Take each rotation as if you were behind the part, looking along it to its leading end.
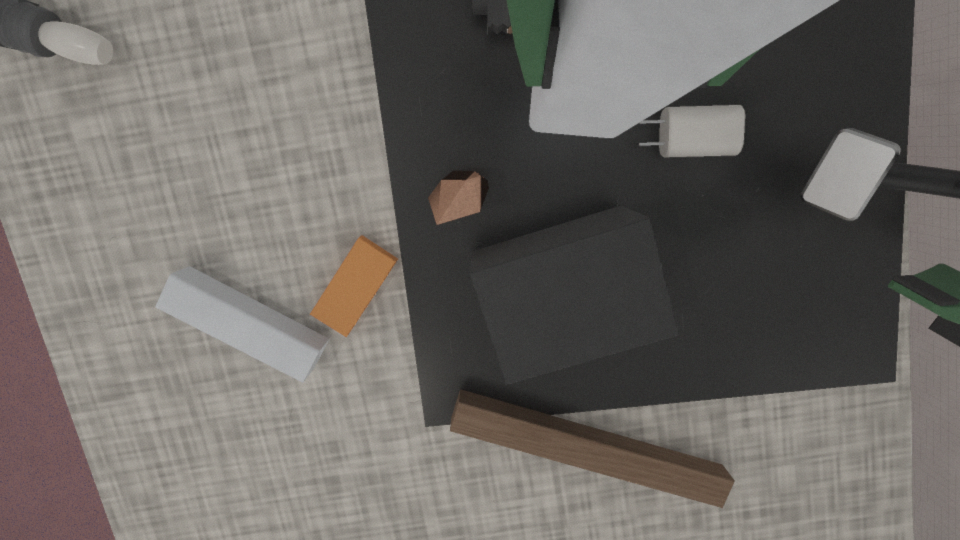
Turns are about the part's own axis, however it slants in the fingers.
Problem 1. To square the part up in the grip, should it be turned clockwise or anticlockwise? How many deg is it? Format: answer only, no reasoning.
anticlockwise, 5.0 degrees
